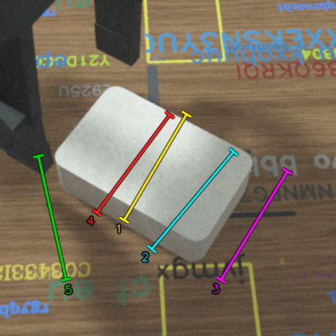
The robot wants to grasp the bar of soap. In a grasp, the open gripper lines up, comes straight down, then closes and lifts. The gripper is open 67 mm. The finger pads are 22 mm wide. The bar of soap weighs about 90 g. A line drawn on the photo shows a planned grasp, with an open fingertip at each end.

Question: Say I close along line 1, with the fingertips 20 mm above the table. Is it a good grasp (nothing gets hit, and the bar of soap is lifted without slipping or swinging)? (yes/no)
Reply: yes
